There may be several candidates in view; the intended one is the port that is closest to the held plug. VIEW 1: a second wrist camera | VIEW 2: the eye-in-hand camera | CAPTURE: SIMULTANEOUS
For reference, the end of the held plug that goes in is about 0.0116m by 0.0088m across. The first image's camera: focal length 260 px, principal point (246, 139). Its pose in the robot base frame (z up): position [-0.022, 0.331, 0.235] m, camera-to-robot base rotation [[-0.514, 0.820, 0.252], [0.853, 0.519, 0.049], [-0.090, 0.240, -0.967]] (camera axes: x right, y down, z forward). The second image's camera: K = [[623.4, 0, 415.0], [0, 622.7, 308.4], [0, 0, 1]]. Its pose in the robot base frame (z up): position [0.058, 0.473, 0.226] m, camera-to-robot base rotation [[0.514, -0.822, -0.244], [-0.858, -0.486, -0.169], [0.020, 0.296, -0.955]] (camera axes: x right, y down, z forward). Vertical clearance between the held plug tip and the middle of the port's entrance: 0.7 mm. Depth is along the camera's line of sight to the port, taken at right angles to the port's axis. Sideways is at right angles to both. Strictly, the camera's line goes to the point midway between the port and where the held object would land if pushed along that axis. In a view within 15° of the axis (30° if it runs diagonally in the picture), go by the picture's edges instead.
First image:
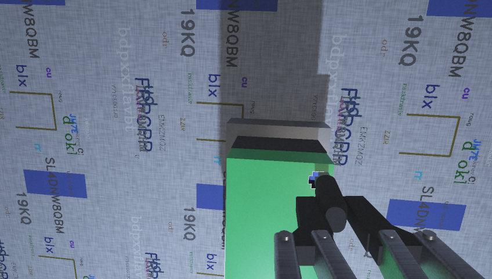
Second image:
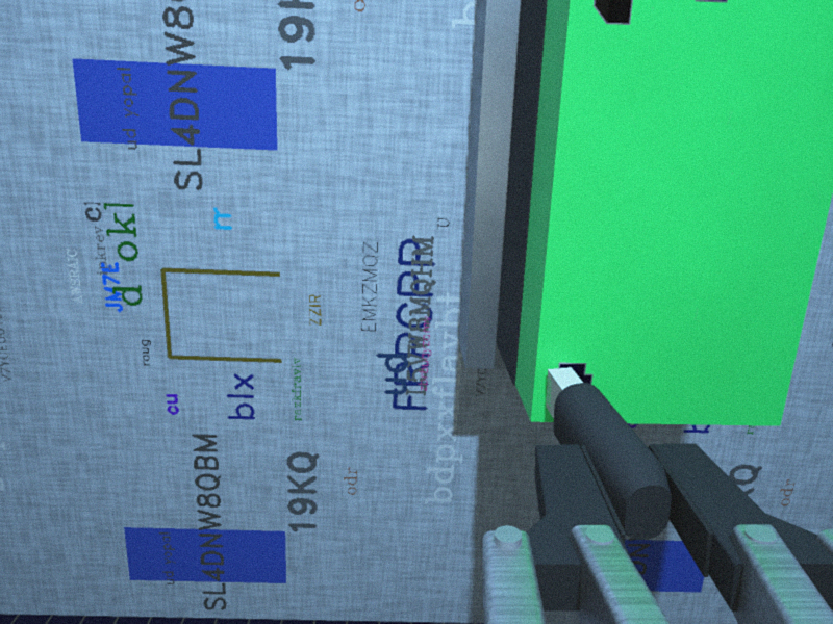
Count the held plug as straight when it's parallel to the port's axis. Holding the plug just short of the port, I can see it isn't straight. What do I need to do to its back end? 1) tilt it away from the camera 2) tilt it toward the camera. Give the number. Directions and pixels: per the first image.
1
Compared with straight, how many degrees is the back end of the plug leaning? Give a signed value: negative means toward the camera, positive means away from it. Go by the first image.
-5°
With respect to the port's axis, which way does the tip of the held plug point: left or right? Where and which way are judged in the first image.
Right
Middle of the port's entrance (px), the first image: (317, 180)
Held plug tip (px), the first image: (323, 180)
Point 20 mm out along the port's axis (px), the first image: (323, 193)
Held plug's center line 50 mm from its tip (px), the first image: (333, 215)
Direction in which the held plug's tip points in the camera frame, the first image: [0.18, -0.19, 0.96]
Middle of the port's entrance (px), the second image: (570, 383)
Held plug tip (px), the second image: (558, 386)
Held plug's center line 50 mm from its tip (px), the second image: (636, 497)
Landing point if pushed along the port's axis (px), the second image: (557, 385)
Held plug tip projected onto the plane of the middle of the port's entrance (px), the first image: (322, 179)
